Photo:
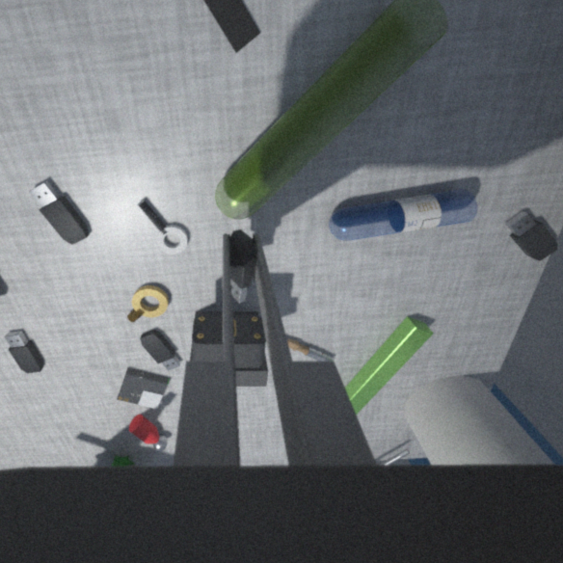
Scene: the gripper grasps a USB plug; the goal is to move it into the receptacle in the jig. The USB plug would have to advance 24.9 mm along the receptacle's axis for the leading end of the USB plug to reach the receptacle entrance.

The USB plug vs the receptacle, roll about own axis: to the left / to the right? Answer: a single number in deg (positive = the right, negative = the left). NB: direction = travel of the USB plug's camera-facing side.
29
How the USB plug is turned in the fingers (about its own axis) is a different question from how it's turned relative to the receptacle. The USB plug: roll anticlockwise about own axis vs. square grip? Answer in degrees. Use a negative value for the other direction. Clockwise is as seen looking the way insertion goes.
29
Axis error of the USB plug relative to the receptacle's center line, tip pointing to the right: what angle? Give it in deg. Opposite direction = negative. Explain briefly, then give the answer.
Tip at (236, 296)
30 mm back along its center line: (240, 253)
If it were straight, that would be at (238, 252)
The difference has a component of 2.2 px to the right
At about 1.81 px/mm, that's 2.2 / 1.81 = 1.2 mm
Its rear end leans asin(1.2 / 30) = 2° that way, so its tip points to the left
Answer: -2
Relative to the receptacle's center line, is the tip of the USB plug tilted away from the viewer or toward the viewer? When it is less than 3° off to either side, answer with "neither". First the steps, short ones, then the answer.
Tip at (236, 296)
30 mm back along its center line: (240, 253)
If it were straight, that would be at (238, 252)
The difference has a component of 0.9 px toward the viewer
At about 0.91 px/mm, that's 0.9 / 0.91 = 1.0 mm
Its rear end leans asin(1.0 / 30) = 2° that way, so its tip points away from the viewer
Answer: neither
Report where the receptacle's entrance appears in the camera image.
(230, 327)
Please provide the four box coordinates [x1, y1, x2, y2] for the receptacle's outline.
[226, 320, 234, 334]
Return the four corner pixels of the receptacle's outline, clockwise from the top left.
(226, 320), (234, 320), (234, 334), (227, 334)
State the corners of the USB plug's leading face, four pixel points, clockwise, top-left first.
(228, 291), (234, 289), (245, 301), (239, 303)
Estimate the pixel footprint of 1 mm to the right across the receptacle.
1.6
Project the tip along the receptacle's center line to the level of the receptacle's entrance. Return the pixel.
(235, 327)
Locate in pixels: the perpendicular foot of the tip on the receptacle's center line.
(231, 296)
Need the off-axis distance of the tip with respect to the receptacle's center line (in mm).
3.0 mm
